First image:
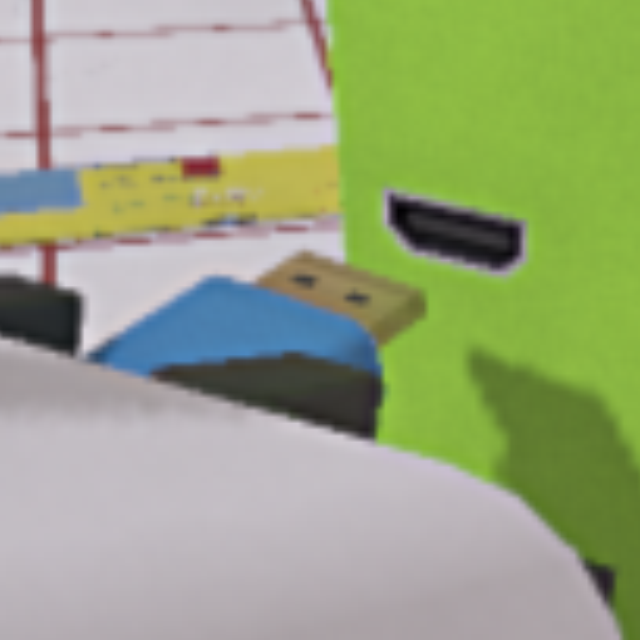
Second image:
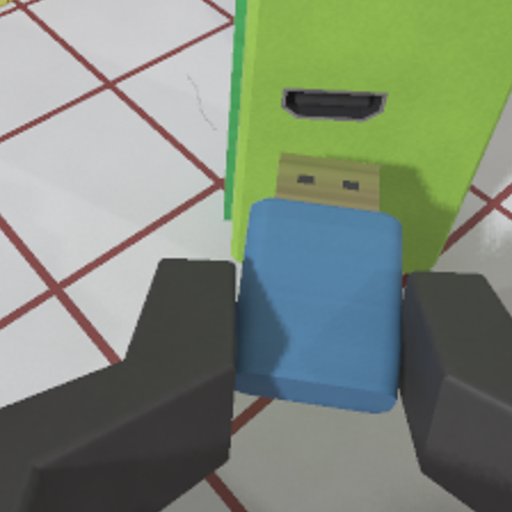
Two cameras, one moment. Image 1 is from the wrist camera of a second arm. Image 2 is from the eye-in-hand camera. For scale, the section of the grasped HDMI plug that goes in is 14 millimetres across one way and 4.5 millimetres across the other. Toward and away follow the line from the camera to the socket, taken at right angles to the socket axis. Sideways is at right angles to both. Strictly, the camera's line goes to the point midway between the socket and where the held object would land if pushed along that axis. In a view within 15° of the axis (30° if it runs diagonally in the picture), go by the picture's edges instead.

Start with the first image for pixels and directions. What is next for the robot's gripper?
Tilt the grasped HDMI plug's back end 3° toward the top of the picture and 10° to the near side, pivoting on its tip. Shift the grasped HDMI plug 2 mm to the near side. Then guide it straight in.
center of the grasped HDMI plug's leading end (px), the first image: (368, 288)
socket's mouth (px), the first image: (454, 234)
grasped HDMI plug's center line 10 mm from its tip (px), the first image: (289, 342)
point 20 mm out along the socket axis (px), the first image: (318, 314)
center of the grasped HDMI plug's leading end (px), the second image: (327, 166)
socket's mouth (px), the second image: (332, 105)
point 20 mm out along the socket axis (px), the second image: (343, 207)
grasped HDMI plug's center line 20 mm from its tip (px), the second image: (318, 294)
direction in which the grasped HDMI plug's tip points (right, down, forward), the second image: [0.14, -0.81, 0.57]
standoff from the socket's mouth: 11 mm
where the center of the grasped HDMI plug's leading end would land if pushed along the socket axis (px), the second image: (322, 111)
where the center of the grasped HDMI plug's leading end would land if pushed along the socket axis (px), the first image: (443, 244)
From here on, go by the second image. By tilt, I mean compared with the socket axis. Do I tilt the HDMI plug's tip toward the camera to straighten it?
No.
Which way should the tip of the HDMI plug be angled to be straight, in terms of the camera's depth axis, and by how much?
Away from the camera, 7°
